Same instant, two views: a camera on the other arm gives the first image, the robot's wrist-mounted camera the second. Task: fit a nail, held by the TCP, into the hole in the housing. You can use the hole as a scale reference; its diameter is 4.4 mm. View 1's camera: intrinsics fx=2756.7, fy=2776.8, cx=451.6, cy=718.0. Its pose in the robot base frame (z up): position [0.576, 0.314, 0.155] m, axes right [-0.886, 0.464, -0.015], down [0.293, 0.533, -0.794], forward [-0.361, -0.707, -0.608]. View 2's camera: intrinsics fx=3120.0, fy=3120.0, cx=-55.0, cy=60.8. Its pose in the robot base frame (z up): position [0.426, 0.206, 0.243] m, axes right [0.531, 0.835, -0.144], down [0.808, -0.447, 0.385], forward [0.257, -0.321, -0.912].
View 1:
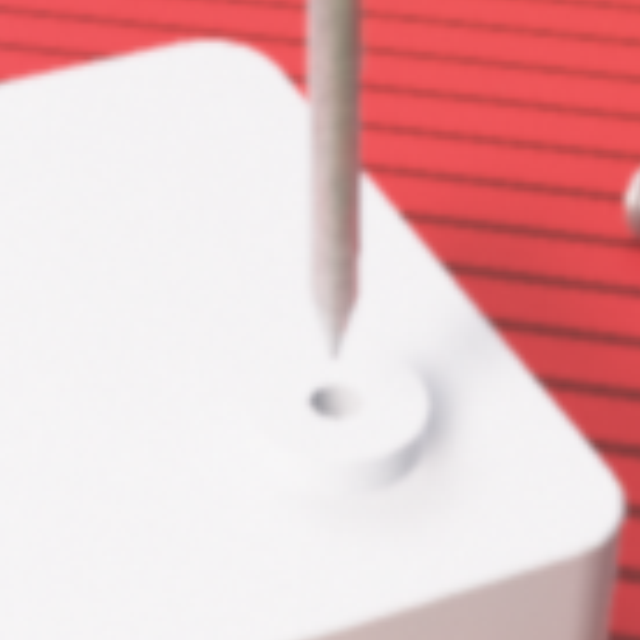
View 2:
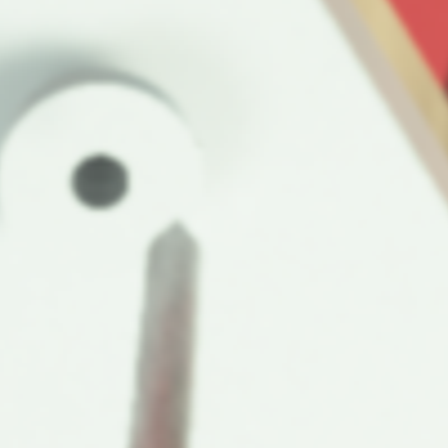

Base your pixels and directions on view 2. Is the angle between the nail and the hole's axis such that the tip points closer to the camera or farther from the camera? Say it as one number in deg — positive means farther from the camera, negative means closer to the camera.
-1
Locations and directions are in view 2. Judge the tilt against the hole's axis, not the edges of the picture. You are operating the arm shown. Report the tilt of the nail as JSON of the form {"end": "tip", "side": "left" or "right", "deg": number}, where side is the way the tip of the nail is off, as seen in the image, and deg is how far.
{"end": "tip", "side": "right", "deg": 5}
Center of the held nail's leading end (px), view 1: (333, 358)
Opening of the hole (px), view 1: (336, 401)
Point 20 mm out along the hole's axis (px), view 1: (343, 192)
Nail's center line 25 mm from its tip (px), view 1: (335, 58)
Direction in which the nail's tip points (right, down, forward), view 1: [-0.03, 0.76, 0.65]
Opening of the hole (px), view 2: (100, 182)
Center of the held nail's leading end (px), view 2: (177, 222)
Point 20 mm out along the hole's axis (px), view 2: (110, 287)
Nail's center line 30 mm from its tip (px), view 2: (162, 414)
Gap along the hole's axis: 8.3 mm
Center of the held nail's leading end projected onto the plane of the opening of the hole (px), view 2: (170, 180)
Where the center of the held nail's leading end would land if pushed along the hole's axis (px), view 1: (330, 442)
